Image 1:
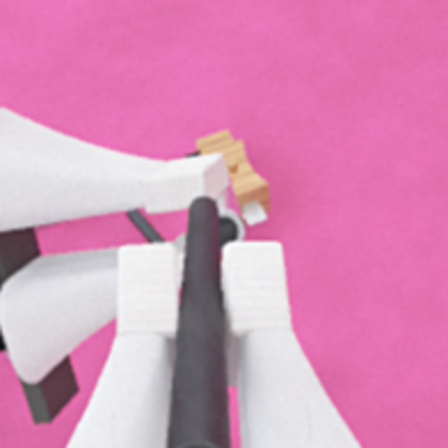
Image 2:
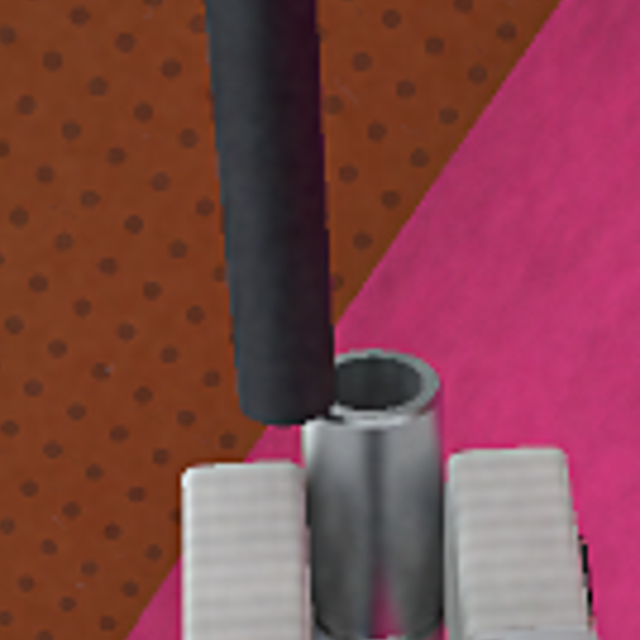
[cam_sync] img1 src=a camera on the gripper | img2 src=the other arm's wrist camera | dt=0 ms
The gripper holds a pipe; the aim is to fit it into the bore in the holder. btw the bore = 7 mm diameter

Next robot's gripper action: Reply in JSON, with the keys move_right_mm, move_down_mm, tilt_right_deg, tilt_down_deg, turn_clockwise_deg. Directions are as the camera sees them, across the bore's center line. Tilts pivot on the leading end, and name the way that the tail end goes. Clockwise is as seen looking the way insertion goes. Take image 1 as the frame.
{"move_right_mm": 4.1, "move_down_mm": 4.8, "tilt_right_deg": 2, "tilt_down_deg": 0, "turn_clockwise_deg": 0}
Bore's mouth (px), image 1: (222, 231)
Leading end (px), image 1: (203, 210)
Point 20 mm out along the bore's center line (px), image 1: (228, 259)
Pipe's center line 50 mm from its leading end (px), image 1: (201, 289)
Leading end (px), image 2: (287, 398)
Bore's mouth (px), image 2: (371, 383)
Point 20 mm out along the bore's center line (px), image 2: (362, 105)
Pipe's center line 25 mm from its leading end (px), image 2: (263, 39)
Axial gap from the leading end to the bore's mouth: 1.0 mm
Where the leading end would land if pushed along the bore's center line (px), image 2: (288, 411)
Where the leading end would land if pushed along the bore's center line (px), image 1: (203, 209)
